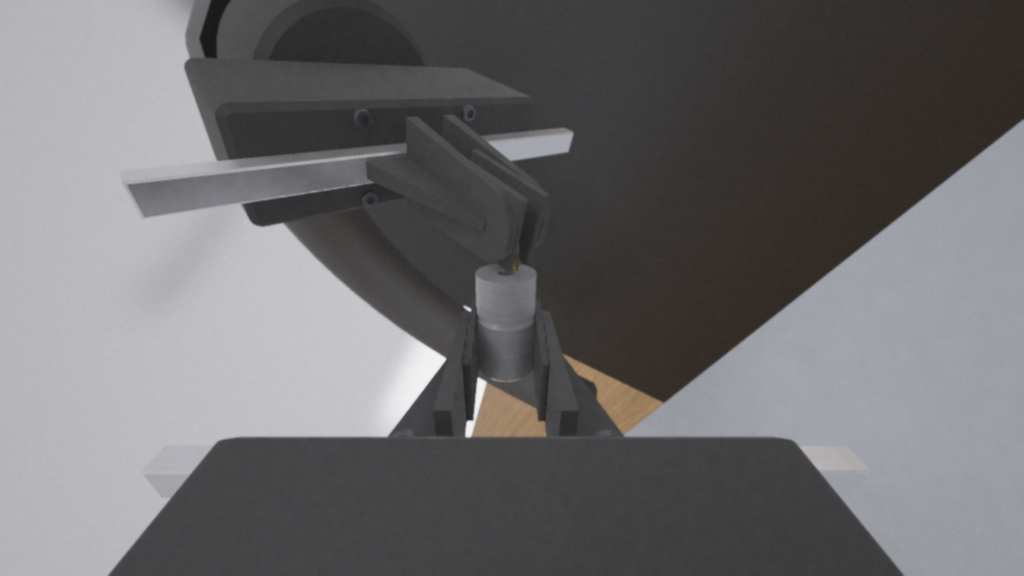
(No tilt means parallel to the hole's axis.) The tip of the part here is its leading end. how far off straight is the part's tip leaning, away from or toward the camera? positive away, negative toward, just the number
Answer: +15°
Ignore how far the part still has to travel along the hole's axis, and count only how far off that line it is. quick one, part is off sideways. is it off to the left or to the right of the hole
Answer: to the right
